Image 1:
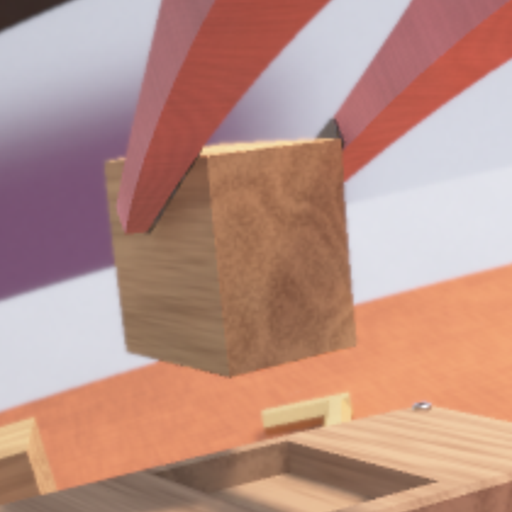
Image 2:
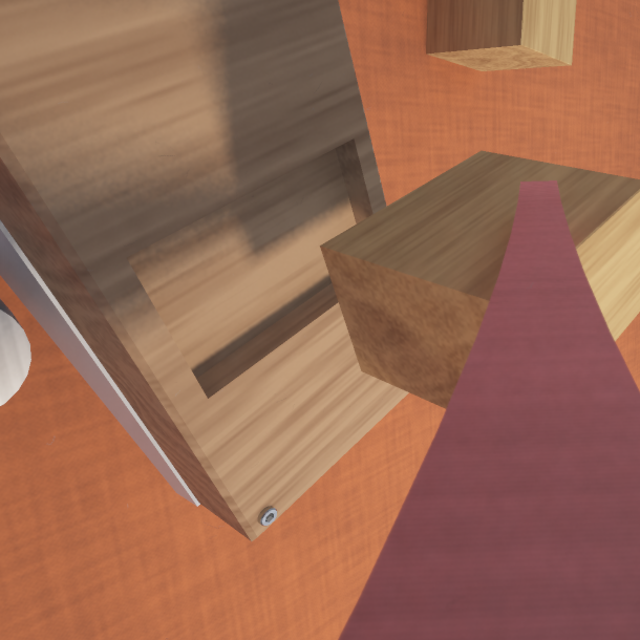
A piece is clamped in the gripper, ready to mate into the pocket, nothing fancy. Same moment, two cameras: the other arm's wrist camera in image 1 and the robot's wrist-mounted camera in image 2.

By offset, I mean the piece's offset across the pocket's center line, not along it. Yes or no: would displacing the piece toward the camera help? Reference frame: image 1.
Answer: Yes
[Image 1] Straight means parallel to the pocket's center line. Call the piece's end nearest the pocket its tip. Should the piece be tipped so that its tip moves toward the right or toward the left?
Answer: Its tip should move toward the left.
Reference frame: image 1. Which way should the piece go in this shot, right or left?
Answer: It should go right.
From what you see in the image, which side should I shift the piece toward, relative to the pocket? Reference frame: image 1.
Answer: The right
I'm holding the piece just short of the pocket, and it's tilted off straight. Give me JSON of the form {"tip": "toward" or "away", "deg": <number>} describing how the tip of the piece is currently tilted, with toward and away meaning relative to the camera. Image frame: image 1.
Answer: {"tip": "away", "deg": 2}
